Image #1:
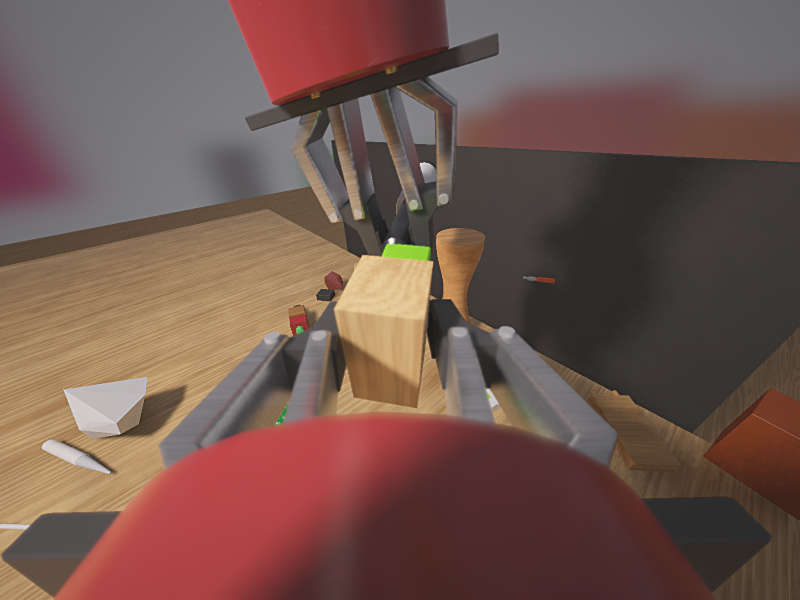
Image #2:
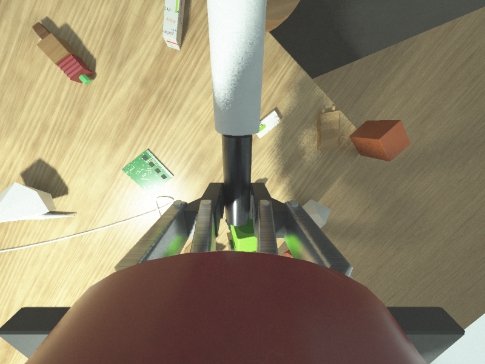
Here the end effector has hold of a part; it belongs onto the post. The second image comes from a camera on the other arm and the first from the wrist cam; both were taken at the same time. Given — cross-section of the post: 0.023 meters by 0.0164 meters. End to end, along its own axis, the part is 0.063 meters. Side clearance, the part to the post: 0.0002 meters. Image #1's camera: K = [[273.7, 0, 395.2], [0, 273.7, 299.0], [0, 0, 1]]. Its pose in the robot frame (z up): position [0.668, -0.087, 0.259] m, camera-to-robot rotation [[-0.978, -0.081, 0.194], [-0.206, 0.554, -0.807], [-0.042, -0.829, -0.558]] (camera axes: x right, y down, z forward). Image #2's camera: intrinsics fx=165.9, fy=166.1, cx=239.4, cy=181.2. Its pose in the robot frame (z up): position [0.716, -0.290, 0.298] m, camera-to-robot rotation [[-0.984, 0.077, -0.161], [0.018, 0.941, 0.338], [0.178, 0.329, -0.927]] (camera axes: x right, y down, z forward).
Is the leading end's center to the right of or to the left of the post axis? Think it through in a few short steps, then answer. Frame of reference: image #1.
Leading end at (408, 269), post at (394, 258)
Gap along the axis ≈ 7.5 mm
Pushed straight on, it lands at (410, 261)
Its miss has a component of 15.7 px to the right
Scale that way ≈ 1.79 px/mm
Offset = 15.7 / 1.79 = 8.8 mm
=> Right

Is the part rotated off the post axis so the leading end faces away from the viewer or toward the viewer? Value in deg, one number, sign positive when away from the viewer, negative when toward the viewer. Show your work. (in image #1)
If it were straight, the part would be seen about 36° from end-on
It's seen about 35° from end-on
Its tail end leans 36 - 35 = 1° toward the viewer, so its leading end points away from the viewer
=> 1

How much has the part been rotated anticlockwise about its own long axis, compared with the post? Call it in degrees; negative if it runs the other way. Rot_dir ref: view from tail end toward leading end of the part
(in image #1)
1

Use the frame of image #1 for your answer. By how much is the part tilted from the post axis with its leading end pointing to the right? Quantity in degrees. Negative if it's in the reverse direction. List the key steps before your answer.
Leading end at (408, 269)
50 mm back along its center line: (389, 339)
If it were straight, that would be at (387, 340)
The difference has a component of 1.2 px to the right
At about 2.48 px/mm, that's 1.2 / 2.48 = 0.5 mm
Its tail end leans asin(0.5 / 50) = 1° that way, so its leading end points to the left
=> -1

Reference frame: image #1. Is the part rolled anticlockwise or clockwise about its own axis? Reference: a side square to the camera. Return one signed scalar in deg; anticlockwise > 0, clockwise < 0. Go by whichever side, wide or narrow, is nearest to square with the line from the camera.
12

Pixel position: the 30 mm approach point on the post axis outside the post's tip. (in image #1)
(382, 292)

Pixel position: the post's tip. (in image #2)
(236, 217)

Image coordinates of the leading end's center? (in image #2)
(247, 222)

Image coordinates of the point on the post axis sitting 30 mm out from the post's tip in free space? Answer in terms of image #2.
(237, 246)

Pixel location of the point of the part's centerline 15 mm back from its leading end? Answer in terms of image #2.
(247, 237)

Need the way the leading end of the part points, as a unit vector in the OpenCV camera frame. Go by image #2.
[-0.01, -0.90, -0.44]

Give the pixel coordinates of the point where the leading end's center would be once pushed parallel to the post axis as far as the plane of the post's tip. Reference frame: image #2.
(247, 215)
